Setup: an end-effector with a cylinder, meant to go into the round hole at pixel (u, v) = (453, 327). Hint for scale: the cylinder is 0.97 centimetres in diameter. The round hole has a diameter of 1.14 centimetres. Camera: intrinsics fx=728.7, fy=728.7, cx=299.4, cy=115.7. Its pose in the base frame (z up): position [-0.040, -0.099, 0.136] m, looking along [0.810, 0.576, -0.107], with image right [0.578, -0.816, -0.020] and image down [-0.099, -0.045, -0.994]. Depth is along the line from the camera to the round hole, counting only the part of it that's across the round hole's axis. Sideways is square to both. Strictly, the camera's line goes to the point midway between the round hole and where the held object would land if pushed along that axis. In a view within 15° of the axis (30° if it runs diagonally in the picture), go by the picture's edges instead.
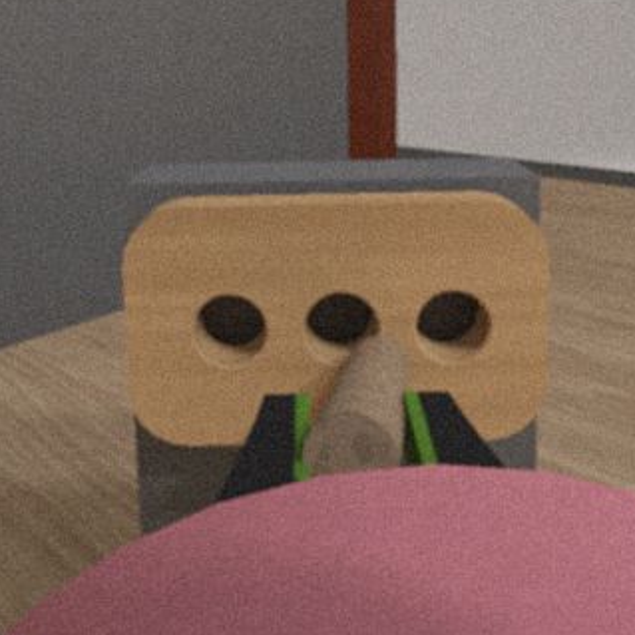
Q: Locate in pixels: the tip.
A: (379, 369)

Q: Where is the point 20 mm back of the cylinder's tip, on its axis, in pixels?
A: (367, 407)

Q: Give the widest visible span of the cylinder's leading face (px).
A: 67

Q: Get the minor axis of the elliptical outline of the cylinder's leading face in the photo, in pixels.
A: 62

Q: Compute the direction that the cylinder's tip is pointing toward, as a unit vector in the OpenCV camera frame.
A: [0.18, 0.10, 0.98]

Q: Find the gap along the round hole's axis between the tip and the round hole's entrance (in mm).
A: 3

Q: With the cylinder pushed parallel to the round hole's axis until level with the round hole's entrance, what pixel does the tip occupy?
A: (377, 360)

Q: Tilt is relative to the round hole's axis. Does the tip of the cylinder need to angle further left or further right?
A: Further left

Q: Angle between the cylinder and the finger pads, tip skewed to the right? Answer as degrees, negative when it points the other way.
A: 10

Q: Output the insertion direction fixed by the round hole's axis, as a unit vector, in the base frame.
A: [0.82, 0.57, 0.00]

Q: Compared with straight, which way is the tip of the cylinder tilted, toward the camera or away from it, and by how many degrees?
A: Away from the camera, 15°

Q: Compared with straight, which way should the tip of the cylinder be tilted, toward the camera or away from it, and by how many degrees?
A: Toward the camera, 15°

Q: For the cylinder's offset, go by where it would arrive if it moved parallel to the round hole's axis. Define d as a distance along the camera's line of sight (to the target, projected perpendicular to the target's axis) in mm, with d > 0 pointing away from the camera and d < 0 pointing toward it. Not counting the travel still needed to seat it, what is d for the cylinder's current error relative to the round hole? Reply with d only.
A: 1

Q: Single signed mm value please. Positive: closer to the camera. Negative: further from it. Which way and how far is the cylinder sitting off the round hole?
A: -1

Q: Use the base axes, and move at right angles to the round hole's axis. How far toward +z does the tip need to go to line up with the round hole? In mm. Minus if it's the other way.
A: 5

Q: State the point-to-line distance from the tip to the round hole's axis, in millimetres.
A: 13
